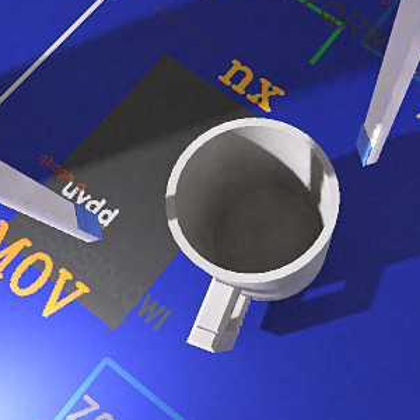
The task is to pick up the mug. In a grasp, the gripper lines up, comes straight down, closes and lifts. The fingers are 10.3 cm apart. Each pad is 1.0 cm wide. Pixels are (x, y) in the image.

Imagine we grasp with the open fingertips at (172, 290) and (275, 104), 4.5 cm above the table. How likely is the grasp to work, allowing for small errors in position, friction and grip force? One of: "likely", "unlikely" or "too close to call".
too close to call
